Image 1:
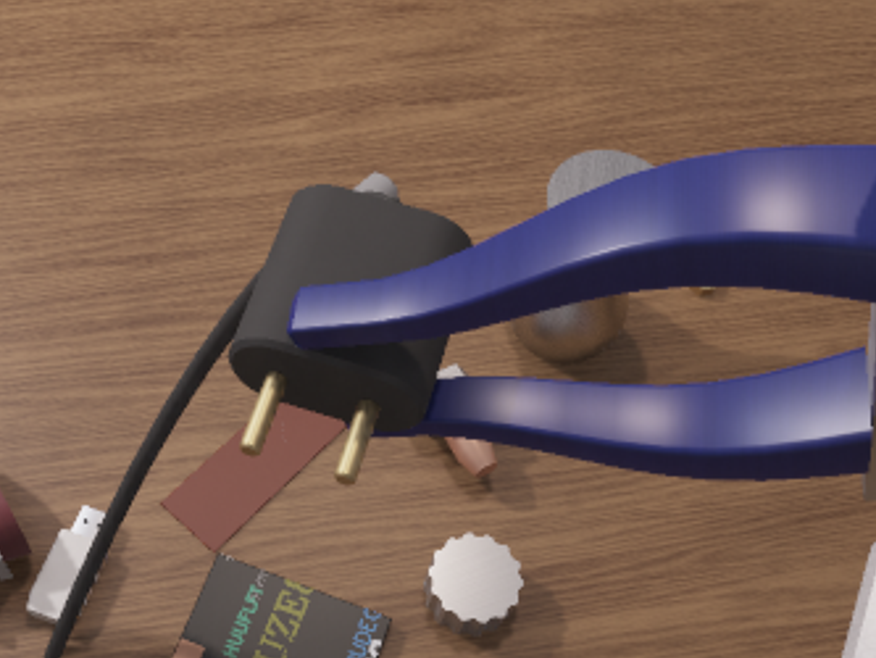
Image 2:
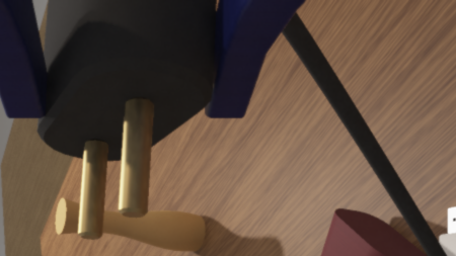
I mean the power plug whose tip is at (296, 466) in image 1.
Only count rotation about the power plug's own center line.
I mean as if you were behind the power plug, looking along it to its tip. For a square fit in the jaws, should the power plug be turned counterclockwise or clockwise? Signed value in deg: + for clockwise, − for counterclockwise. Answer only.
23
